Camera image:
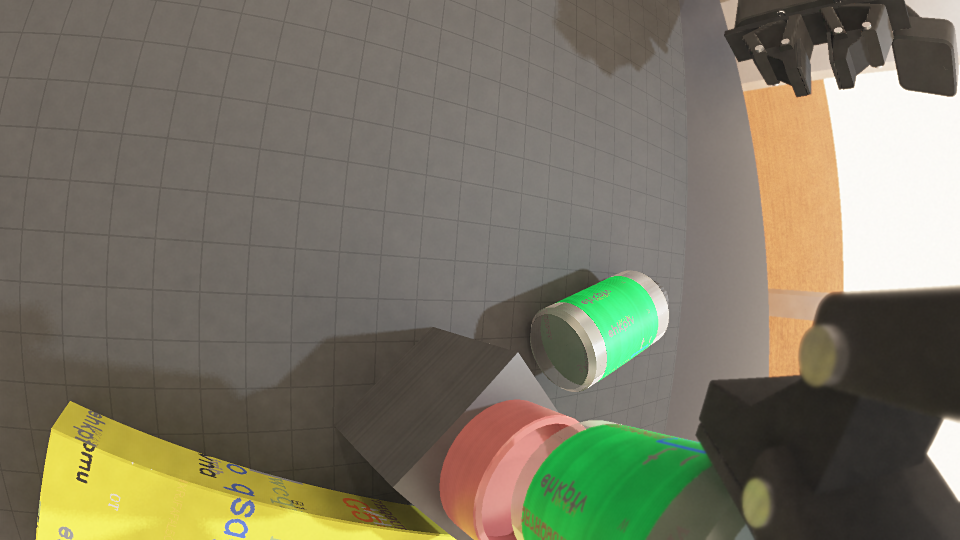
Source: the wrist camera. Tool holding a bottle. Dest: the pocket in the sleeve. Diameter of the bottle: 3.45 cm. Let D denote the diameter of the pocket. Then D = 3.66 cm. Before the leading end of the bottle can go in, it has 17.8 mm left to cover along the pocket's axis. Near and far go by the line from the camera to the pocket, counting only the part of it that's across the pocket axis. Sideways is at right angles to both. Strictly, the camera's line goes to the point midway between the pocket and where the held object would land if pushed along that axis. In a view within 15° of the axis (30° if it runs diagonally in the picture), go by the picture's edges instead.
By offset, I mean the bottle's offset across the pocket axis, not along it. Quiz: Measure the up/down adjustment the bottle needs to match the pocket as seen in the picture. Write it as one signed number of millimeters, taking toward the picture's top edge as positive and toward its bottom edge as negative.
-3.5 mm
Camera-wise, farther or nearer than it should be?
Nearer
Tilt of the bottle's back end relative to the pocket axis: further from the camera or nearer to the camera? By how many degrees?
Nearer, 21.3°
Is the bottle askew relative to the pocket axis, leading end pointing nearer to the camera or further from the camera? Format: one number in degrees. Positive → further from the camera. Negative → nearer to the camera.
21.3
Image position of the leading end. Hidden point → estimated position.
(582, 495)
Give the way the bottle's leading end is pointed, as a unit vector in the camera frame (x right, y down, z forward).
[-0.29, 0.15, 0.95]
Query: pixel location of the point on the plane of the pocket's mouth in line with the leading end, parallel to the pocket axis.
(528, 467)
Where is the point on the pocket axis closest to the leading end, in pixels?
(592, 518)
